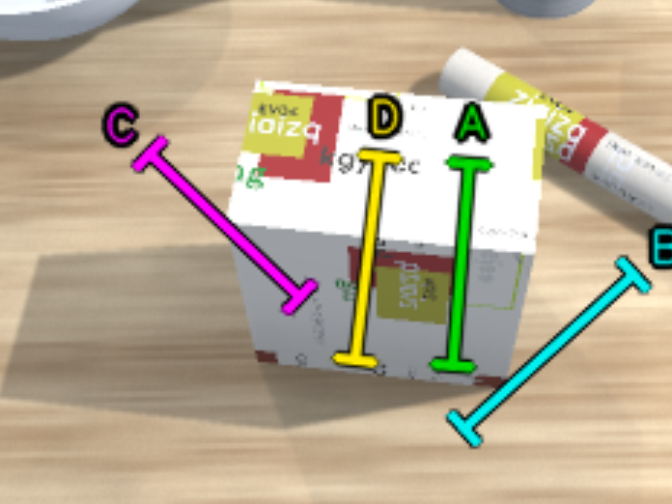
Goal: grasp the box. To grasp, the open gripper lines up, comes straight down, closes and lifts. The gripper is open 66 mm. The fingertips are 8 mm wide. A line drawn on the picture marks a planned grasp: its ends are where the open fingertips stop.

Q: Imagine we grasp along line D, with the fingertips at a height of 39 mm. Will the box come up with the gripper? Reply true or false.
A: true
